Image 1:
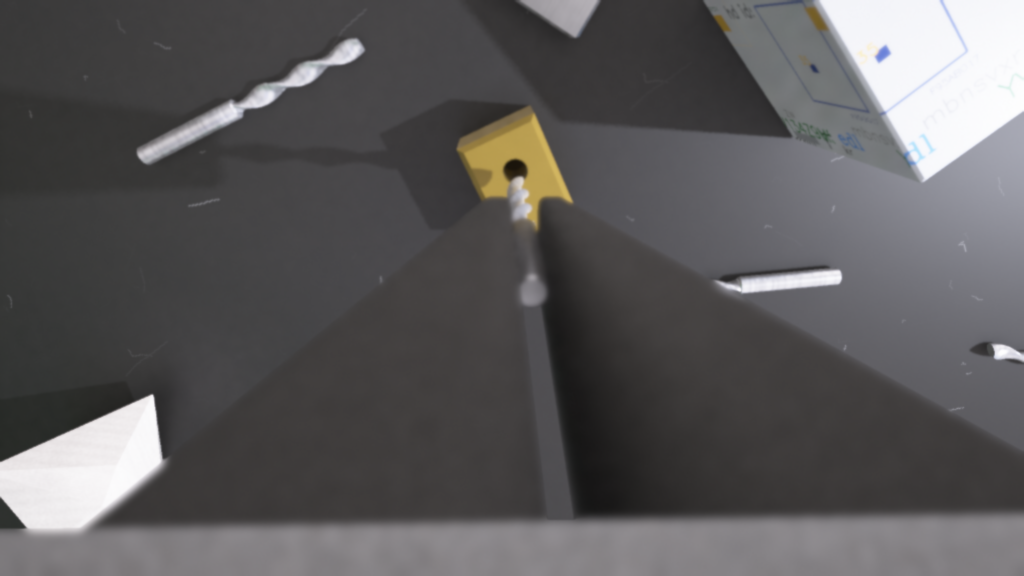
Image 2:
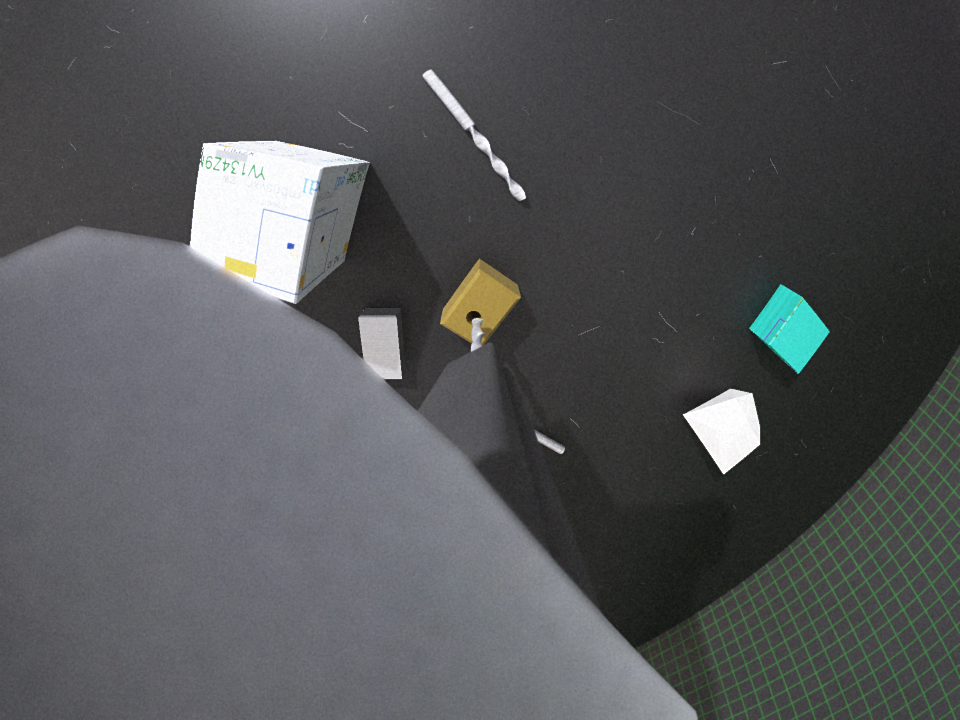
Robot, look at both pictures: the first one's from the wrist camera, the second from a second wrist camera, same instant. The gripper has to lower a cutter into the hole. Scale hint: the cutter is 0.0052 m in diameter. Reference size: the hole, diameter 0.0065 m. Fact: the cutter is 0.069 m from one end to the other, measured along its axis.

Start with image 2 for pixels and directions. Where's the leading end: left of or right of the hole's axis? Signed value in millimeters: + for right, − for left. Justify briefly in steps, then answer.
Leading end at (478, 320), hole at (473, 317)
Gap along the axis ≈ 6.1 mm
Pushed straight in, it lands at (478, 315)
Its miss has a component of 4.5 px right
Scale that way ≈ 2.36 px/mm
Offset = 4.5 / 2.36 = 1.9 mm
Answer: 1.9

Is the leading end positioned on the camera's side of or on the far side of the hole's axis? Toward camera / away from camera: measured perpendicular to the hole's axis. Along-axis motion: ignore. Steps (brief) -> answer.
Leading end at (478, 320), hole at (473, 317)
Gap along the axis ≈ 6.1 mm
Pushed straight in, it lands at (478, 315)
Its miss has a component of 2.8 px towards the camera
Scale that way ≈ 2.18 px/mm
Offset = 2.8 / 2.18 = 1.3 mm
Answer: Camera's side
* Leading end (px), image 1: (516, 185)
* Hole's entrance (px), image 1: (515, 171)
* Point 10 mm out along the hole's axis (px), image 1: (516, 179)
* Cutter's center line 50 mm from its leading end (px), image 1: (526, 251)
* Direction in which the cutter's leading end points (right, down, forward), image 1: [-0.03, -0.38, 0.92]
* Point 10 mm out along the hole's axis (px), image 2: (473, 327)
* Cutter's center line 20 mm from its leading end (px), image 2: (478, 342)
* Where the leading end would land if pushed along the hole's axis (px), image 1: (515, 180)
